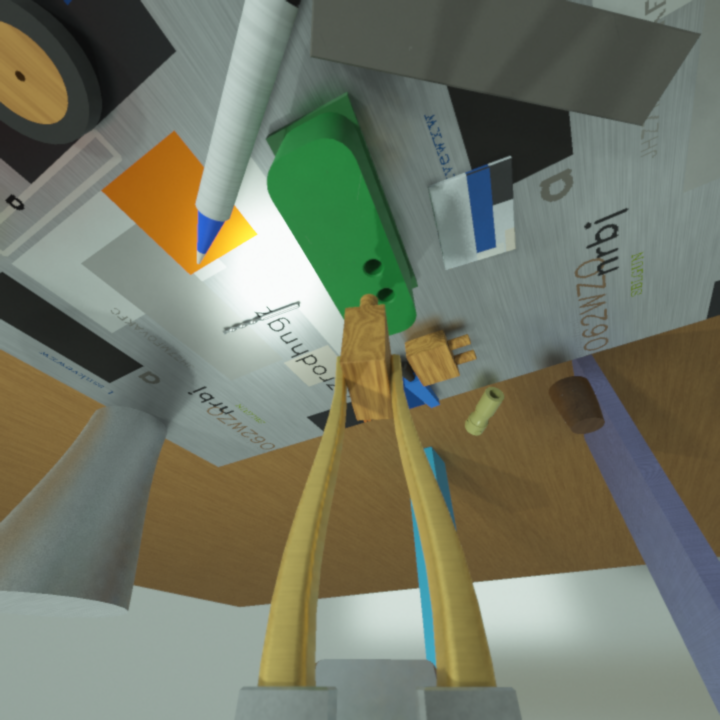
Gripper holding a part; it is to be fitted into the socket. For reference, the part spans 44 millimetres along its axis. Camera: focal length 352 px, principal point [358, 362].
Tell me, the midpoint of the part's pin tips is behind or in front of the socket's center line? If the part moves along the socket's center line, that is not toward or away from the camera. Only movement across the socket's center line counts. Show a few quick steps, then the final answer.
Tip at [371, 315], socket at [380, 282]
Gap along the axis ≈ 18.8 mm
Pushed straight in, it lands at [370, 290]
Its miss has a component of 7.4 px away from the viewer
Scale that way ≈ 1.71 px/mm
Offset = 7.4 / 1.71 = 4.3 mm
Final answer: behind

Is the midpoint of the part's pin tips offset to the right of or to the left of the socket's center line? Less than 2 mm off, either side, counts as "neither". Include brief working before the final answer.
Tip at [371, 315], socket at [380, 282]
Gap along the axis ≈ 18.8 mm
Pushed straight in, it lands at [370, 290]
Its miss has a component of 9.5 px to the left
Scale that way ≈ 2.06 px/mm
Offset = 9.5 / 2.06 = 4.6 mm
Final answer: left

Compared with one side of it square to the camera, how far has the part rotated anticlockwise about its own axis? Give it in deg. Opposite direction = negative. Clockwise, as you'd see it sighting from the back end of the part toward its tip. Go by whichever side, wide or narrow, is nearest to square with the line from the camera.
9

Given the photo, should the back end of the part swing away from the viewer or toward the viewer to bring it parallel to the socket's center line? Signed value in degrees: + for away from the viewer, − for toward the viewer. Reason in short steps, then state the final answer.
If it were straight, the part would be seen about 40° from end-on
It's seen about 41° from end-on
Its back end leans 41 - 40 = 1° away from the viewer, so its tip points toward the viewer
Final answer: -1

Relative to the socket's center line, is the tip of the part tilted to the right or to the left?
right

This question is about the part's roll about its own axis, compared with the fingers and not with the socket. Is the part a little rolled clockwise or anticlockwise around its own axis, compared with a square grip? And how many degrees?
anticlockwise, 7°

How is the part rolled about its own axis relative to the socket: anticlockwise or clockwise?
clockwise

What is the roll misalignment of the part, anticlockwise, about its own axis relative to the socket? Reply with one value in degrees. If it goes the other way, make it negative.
-14
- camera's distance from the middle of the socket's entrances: 17.4 cm
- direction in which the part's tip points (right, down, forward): [0.04, -0.75, 0.66]
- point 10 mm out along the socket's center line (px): [380, 295]
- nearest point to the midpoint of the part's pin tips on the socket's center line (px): [381, 307]
